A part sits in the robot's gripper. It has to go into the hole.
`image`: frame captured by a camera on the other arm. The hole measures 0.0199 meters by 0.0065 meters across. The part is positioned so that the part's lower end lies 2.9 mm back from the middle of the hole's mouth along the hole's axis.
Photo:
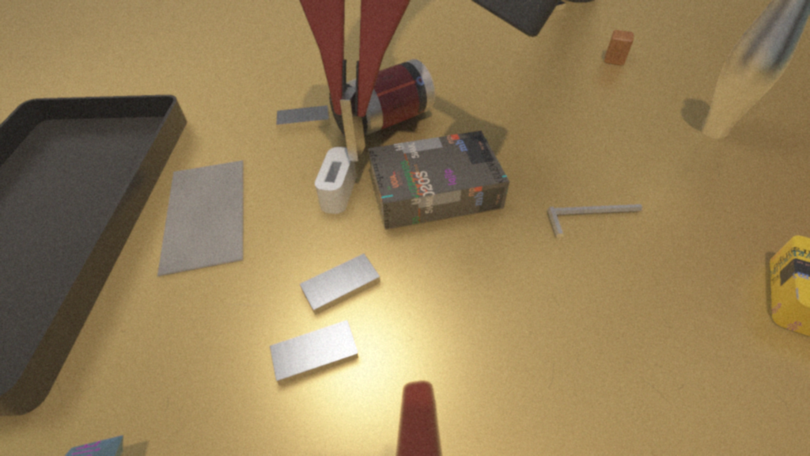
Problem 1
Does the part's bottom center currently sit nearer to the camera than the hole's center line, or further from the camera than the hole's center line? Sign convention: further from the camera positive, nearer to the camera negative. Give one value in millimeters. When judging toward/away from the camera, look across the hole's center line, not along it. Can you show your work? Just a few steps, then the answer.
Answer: Bottom at (357, 153), hole at (333, 171)
Gap along the axis ≈ 2.9 mm
Pushed straight in, it lands at (357, 157)
Its miss has a component of 10.6 px further from the camera
Scale that way ≈ 1.0 px/mm
Offset = 10.6 / 1.0 = 10.6 mm
Answer: 10.6
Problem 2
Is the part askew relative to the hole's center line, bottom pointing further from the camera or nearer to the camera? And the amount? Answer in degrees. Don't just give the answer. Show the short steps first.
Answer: If it were straight, the part would be seen about 51° from end-on
It's seen about 61° from end-on
Its tail end leans 61 - 51 = 10° further from the camera, so its bottom points nearer to the camera
Answer: 10° nearer
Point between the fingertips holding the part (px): (350, 115)
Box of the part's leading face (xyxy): [349, 146, 365, 161]
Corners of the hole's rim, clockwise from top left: (332, 160), (342, 161), (334, 182), (324, 181)
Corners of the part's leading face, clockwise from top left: (356, 146), (365, 146), (358, 161), (349, 161)
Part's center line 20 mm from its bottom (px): (353, 125)
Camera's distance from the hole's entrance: 29.4 cm
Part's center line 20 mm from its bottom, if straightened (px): (354, 128)
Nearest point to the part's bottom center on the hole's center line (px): (332, 167)
